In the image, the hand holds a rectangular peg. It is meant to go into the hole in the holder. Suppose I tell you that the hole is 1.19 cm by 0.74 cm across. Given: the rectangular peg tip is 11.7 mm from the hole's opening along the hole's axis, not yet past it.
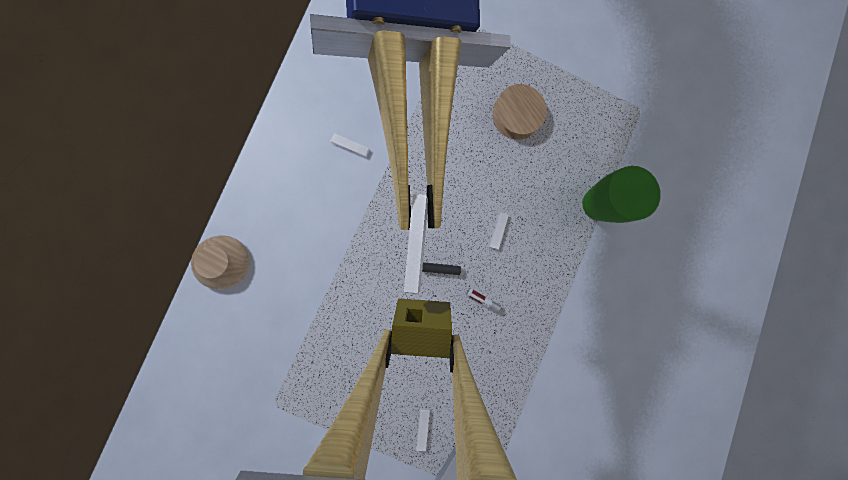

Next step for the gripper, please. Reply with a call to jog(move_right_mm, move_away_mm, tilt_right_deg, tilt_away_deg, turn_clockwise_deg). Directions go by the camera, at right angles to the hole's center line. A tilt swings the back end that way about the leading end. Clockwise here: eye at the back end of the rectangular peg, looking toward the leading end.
jog(1.8, -0.2, -2, -24, -6)
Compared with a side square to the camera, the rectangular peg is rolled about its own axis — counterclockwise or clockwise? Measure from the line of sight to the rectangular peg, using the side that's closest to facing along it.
clockwise
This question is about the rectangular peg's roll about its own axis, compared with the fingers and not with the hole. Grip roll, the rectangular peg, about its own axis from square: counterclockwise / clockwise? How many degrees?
20.8° clockwise
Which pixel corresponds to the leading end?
(412, 292)
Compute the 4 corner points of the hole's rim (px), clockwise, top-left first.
(408, 307), (422, 308), (421, 321), (406, 320)
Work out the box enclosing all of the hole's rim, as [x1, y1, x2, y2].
[406, 307, 422, 321]
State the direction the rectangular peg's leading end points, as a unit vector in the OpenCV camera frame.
[-0.09, 0.99, -0.08]
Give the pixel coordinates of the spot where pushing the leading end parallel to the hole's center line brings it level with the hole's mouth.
(410, 314)
